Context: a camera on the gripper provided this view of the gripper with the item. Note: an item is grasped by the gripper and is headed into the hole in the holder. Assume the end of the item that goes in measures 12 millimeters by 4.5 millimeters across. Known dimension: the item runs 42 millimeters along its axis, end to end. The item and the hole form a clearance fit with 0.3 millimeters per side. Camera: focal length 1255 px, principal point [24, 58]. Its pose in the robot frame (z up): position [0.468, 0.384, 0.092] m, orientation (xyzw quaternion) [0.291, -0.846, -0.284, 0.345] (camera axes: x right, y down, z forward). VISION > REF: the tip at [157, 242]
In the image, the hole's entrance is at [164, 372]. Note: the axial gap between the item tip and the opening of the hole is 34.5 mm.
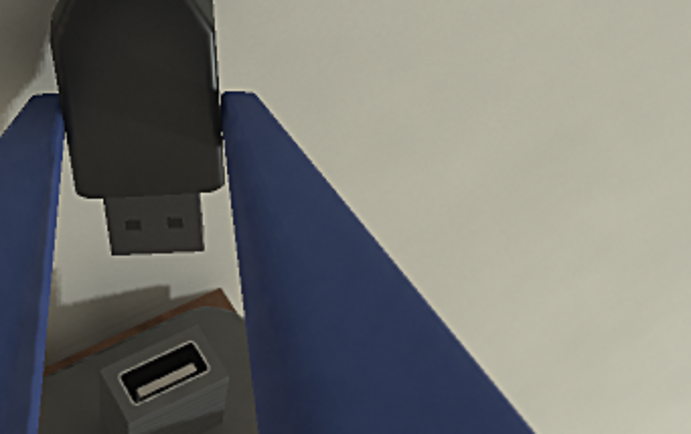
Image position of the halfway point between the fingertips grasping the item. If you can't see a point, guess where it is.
[142, 106]

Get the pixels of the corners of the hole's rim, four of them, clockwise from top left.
[118, 375], [192, 341], [209, 369], [134, 404]

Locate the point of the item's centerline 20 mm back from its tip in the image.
[144, 127]

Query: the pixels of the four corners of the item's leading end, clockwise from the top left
[112, 231], [203, 227], [204, 252], [111, 257]

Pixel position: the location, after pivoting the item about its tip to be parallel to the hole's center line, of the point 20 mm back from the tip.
[161, 152]

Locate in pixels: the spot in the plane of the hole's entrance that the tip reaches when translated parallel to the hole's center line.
[152, 362]

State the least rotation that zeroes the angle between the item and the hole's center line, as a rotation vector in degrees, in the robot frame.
[-8, -10, 0]

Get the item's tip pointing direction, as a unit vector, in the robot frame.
[-0.78, 0.59, 0.22]

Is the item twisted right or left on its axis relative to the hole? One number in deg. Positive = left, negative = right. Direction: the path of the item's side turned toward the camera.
27.7

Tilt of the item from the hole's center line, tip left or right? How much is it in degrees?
6.6 deg right

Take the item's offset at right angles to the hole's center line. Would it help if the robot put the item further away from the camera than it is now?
No

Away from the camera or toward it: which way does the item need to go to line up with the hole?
toward

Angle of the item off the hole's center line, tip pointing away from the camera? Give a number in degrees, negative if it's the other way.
-11.1

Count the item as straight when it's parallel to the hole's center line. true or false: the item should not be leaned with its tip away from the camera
false
